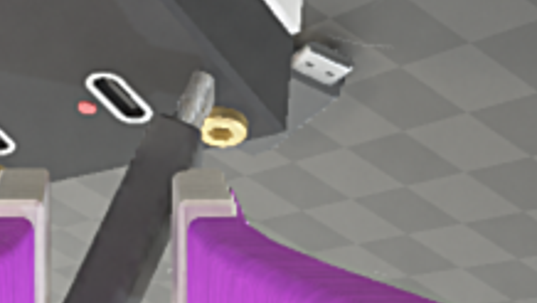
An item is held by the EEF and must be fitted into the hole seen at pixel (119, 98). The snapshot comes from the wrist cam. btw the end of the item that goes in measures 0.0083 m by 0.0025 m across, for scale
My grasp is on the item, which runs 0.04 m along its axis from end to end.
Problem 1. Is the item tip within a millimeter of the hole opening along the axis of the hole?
Yes
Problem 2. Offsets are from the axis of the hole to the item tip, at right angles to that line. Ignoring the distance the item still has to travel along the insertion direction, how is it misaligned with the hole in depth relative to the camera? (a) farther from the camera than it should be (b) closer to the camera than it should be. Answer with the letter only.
b
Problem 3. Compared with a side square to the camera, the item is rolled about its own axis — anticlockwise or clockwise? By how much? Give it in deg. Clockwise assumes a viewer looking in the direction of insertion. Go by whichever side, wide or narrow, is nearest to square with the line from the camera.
10° anticlockwise
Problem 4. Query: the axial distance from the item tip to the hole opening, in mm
0.9
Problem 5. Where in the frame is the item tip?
[204, 86]
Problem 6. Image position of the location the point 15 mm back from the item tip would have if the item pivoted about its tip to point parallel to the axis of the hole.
[191, 203]
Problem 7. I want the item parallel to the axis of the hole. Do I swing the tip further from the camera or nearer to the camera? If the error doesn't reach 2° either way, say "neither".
Further
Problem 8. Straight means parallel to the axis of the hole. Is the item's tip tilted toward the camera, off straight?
Yes.
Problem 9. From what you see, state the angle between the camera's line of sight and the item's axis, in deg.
66
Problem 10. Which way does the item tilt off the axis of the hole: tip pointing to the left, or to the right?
Right
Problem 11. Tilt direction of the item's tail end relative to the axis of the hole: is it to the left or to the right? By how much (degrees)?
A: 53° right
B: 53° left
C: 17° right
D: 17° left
D
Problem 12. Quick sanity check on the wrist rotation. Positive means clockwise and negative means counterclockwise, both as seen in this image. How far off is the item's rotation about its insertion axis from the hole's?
32°
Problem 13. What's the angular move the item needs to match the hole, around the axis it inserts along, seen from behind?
32 degrees counterclockwise
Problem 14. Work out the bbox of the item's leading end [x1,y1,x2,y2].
[194, 69, 215, 103]
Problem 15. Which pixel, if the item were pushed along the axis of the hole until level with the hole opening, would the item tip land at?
[205, 80]
